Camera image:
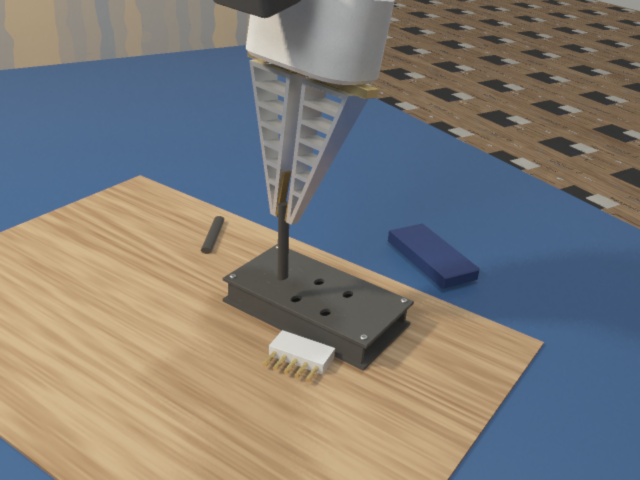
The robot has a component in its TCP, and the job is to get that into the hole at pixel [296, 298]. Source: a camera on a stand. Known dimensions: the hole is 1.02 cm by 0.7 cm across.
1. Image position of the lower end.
[282, 277]

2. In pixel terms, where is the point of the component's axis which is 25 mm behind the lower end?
[283, 246]

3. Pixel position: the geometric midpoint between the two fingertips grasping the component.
[284, 218]

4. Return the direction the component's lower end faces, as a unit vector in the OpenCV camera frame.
[-0.04, 0.91, 0.42]

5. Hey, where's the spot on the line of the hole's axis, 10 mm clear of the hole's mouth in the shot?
[297, 287]

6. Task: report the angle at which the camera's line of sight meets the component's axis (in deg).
61

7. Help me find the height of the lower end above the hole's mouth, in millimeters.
15.4

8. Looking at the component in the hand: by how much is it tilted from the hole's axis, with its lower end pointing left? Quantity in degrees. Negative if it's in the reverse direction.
-1

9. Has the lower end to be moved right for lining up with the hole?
yes

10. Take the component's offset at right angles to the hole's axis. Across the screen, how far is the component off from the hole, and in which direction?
10.6 mm to the left

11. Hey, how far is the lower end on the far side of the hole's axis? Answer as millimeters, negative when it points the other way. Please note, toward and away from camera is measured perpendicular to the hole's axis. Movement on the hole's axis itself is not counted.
3.1

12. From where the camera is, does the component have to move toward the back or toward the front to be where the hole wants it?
front

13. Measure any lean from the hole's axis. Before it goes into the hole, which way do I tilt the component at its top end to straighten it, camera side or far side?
Camera side

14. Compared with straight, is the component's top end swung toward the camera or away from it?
The top end is swung away from the camera.

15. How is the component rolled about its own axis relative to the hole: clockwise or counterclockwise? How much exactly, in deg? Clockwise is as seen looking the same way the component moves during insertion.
Can't tell exactly from this view: probably between 16 deg clockwise and 15 deg counterclockwise. A closer look or another angle would help.

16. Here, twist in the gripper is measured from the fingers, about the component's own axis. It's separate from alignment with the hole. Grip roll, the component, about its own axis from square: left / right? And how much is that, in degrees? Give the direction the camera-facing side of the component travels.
Can't tell exactly from this view: probably between 16 deg left and 15 deg right. I'd look again from closer, or from another side.

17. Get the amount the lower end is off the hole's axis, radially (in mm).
11.1
